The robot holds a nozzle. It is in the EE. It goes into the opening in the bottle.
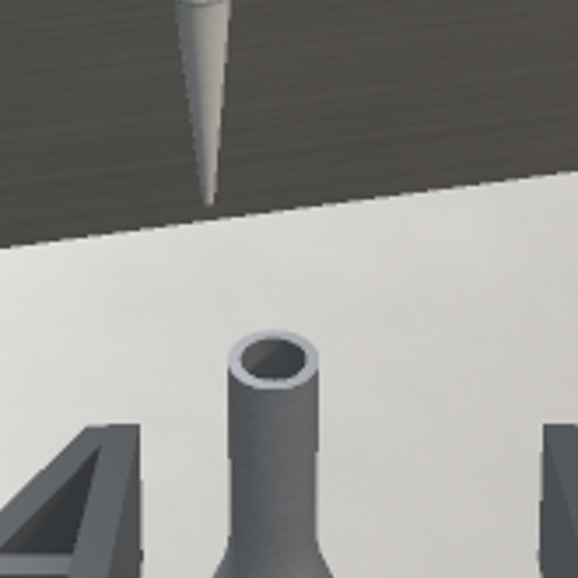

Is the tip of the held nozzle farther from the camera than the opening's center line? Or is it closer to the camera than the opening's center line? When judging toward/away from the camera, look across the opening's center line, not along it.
closer
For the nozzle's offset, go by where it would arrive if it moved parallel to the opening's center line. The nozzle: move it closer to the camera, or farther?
Farther
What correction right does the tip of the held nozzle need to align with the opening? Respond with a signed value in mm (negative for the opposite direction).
9
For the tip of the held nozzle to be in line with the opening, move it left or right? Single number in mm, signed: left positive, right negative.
-9
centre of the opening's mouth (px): (273, 359)
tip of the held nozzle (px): (208, 202)
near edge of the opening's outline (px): (274, 380)
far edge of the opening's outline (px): (272, 338)
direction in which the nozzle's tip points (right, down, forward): [0.00, 0.85, 0.53]
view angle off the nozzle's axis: 54°
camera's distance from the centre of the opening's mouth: 30.2 cm
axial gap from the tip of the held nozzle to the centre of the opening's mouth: 38 mm
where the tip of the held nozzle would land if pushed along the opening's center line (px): (212, 428)
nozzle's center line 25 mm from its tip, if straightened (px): (205, 33)
